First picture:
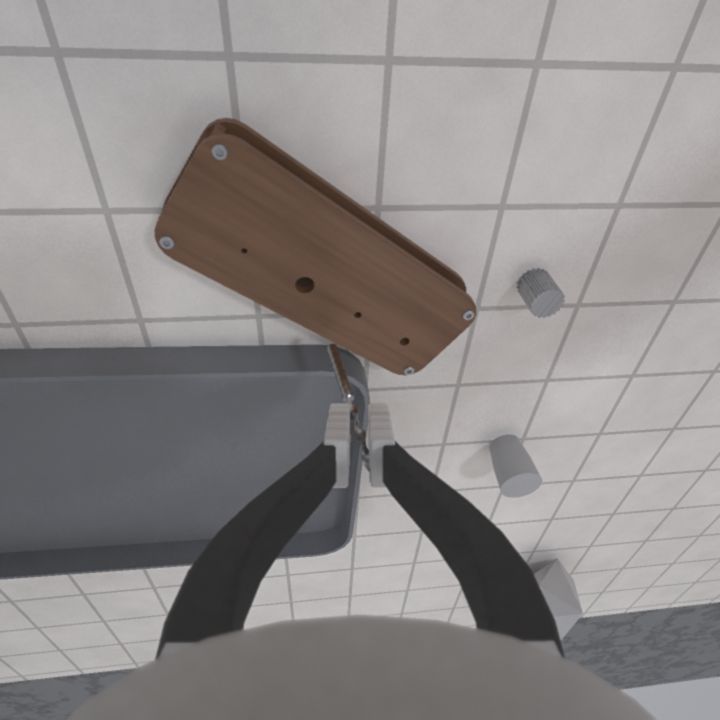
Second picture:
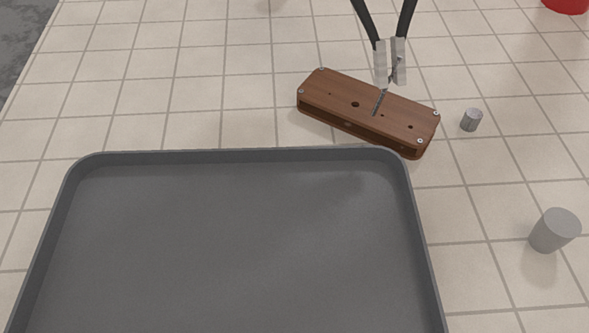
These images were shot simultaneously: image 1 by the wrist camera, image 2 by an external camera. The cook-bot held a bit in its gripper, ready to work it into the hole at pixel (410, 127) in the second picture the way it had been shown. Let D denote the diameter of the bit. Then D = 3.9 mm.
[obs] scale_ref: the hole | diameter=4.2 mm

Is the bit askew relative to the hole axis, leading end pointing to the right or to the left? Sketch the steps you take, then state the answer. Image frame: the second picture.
Leading end at (372, 115)
50 mm back along its center line: (395, 67)
If it were straight, that would be at (383, 64)
The difference has a component of 11.9 px to the right
At about 1.46 px/mm, that's 11.9 / 1.46 = 8.2 mm
Its back end leans asin(8.2 / 50) = 9° that way, so its leading end points to the left
Answer: left
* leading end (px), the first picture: (331, 346)
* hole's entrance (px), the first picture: (404, 341)
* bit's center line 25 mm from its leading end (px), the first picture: (347, 395)
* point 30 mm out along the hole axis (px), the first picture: (419, 393)
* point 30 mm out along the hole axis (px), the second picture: (419, 99)
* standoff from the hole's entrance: 8.9 mm
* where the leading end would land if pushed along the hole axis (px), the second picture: (371, 122)
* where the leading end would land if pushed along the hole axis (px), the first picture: (329, 332)
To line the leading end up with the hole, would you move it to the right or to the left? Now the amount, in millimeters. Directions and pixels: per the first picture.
28.8 mm right
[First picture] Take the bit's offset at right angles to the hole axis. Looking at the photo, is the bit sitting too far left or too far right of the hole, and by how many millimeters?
Too far left, 28.8 mm
